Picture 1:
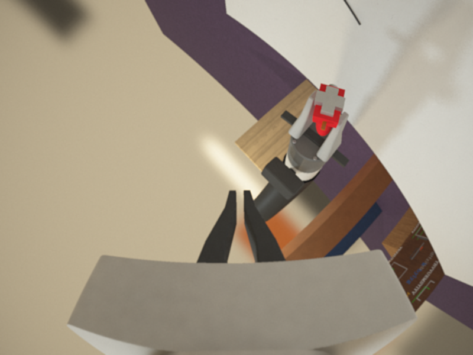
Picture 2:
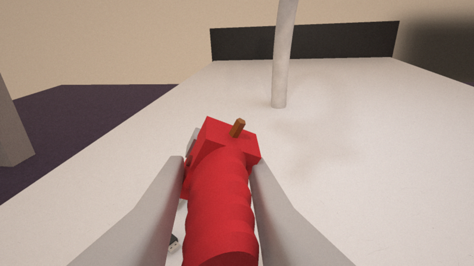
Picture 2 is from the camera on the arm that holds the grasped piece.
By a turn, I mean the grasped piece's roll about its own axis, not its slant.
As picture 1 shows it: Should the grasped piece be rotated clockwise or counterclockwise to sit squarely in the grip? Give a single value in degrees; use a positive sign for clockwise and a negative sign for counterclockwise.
23
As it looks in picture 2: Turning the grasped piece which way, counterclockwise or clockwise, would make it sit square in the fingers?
counterclockwise
